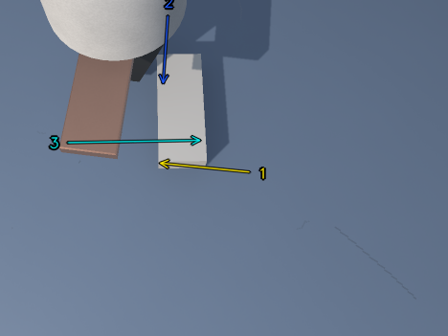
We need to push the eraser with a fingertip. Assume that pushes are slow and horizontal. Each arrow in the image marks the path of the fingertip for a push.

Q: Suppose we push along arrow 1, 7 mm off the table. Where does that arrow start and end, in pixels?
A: From (249, 171) to (160, 163)

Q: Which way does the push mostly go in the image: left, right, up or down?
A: left

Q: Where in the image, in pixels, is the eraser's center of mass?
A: (180, 110)

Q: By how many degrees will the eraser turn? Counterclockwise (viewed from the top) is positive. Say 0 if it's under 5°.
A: -42
